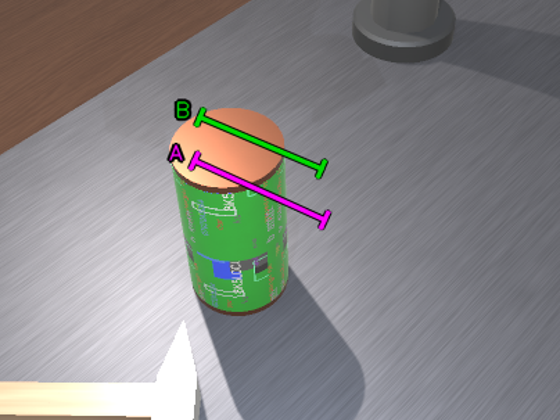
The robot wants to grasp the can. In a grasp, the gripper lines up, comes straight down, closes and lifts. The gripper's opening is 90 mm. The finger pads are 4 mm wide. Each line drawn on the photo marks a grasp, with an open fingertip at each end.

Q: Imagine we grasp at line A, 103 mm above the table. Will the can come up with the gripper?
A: No.
